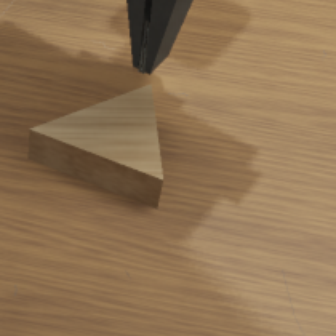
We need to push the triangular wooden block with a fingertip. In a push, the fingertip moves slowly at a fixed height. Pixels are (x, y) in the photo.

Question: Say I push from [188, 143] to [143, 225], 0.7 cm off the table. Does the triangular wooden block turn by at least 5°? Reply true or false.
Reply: true
